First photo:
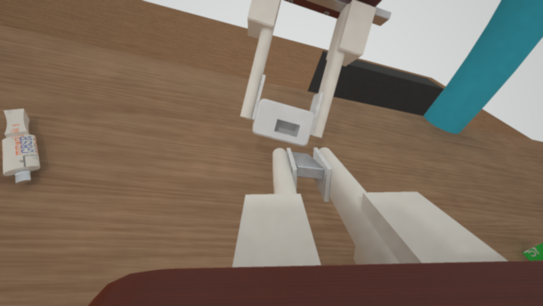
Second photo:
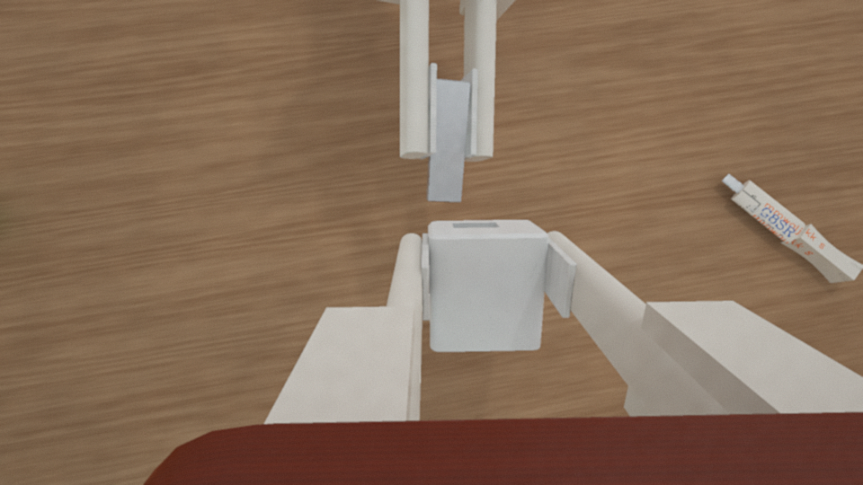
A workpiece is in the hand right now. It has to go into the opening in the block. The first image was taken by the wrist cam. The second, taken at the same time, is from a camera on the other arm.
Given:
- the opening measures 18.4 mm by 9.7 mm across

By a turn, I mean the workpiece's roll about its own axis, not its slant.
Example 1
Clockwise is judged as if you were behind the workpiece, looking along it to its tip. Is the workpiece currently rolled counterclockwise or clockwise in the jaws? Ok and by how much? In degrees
Clockwise, 7°
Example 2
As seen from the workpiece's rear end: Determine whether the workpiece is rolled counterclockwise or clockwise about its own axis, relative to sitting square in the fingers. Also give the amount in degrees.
Clockwise, 7°
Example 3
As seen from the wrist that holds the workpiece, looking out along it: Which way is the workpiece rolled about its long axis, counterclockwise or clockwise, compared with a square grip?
Clockwise
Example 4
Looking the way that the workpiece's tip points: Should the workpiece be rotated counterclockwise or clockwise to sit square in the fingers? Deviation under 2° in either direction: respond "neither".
Counterclockwise
